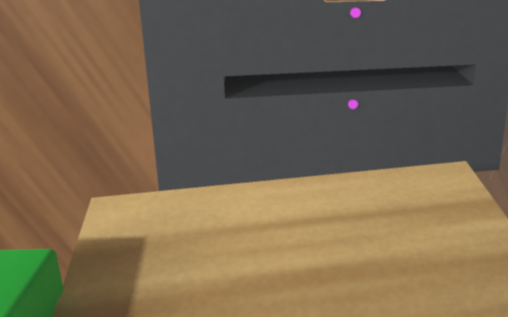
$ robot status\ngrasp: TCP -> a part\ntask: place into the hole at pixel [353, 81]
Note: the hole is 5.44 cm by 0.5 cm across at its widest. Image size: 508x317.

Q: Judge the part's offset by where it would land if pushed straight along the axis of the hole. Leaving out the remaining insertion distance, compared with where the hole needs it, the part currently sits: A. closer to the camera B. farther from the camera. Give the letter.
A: A
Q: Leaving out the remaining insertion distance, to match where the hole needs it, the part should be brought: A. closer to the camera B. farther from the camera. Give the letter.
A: B
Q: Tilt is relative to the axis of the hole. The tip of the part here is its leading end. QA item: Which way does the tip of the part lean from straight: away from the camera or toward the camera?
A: The tip leans 4.1° toward the camera.
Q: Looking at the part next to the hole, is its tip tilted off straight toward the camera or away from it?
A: Its tip is tilted off toward the camera.
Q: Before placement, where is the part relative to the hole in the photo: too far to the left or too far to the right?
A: It's too far to the left.
